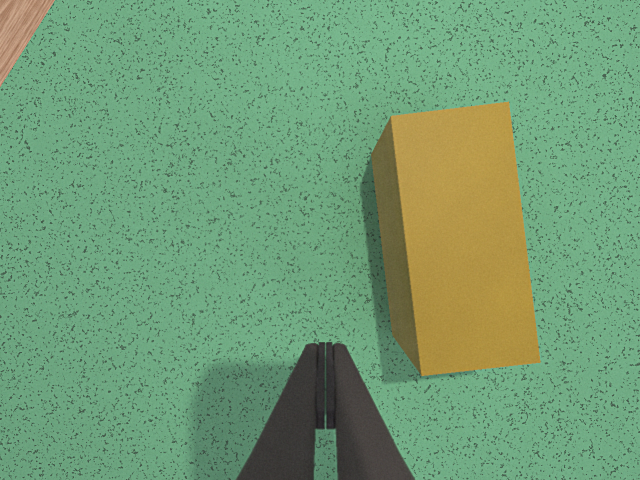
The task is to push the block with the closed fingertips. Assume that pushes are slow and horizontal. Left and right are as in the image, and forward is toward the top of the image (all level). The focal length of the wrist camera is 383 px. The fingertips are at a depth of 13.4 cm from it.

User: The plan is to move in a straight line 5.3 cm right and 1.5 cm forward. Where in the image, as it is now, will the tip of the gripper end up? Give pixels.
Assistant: [478, 305]

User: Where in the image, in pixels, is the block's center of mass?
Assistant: [440, 239]

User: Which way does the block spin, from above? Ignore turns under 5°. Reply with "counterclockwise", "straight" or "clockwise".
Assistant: counterclockwise

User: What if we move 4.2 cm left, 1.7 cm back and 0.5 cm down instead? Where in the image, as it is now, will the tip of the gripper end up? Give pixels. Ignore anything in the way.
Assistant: [209, 392]

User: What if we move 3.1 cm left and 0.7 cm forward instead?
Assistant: [235, 330]

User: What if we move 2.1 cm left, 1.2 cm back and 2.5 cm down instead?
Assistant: [273, 361]

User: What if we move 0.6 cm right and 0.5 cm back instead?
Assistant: [343, 364]

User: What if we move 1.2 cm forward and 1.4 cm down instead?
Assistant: [325, 308]

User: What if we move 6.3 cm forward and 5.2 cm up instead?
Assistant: [325, 124]

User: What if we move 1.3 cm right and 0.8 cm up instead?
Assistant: [364, 356]

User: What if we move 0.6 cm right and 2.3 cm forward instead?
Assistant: [344, 282]
